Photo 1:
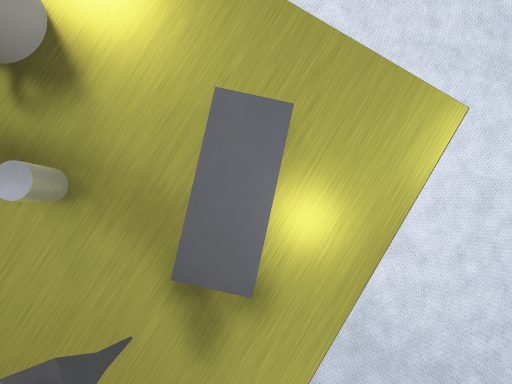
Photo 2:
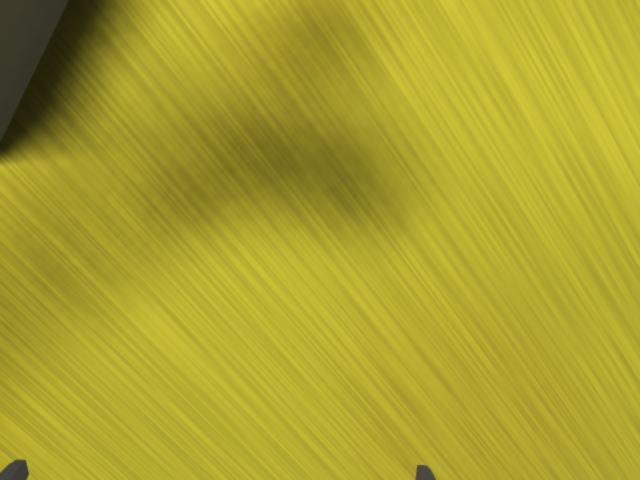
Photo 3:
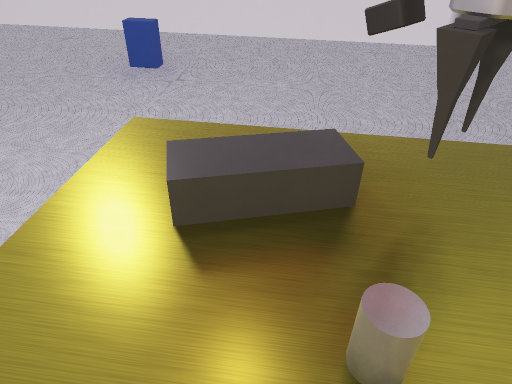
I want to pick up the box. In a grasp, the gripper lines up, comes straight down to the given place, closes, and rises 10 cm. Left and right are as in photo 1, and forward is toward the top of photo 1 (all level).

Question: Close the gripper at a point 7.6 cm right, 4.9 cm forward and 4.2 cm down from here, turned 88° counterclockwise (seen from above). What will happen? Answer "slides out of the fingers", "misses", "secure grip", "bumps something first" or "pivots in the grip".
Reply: misses
